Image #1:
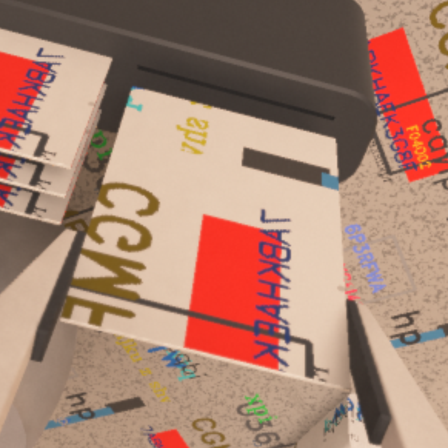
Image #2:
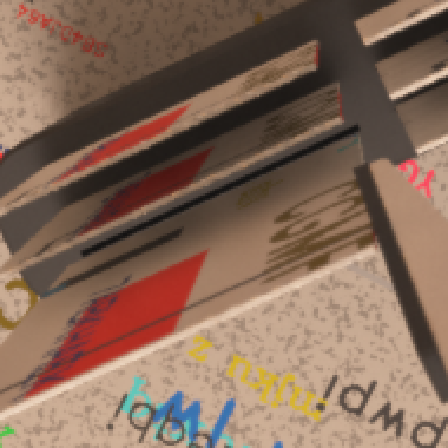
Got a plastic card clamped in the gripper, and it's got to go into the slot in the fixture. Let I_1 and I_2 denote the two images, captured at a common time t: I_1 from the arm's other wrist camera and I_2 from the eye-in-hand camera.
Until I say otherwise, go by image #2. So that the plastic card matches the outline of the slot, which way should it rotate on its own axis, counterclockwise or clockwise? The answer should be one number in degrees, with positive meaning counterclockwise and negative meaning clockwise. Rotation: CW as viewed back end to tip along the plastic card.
0

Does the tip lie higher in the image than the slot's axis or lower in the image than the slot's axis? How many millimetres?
0.1 mm lower

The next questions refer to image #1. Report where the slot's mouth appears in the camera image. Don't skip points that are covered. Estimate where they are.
(236,93)

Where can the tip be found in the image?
(234,113)

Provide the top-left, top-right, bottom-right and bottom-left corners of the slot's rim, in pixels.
(141,66), (331,115), (329,119), (140,70)

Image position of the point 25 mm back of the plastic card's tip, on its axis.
(228,167)

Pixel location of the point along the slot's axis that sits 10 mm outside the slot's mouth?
(233,112)

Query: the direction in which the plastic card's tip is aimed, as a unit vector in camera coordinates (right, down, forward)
[0.12, -0.62, 0.78]

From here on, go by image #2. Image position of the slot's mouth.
(218,191)

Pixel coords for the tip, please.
(212,202)

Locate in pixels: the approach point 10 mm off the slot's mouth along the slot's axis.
(213,201)

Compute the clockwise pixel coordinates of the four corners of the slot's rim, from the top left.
(84,248), (352,126), (355,132), (87,255)

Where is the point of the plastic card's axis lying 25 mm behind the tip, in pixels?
(197,233)

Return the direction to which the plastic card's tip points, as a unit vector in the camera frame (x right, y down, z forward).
[0.11, -0.03, 0.99]

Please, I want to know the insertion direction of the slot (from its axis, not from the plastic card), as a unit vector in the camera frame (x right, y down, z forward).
[0.10, -0.03, 0.99]

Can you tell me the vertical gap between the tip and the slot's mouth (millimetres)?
10.8

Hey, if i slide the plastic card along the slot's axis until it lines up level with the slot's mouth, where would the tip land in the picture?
(217,191)

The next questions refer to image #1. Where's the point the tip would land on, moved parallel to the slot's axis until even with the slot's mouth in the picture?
(236,93)
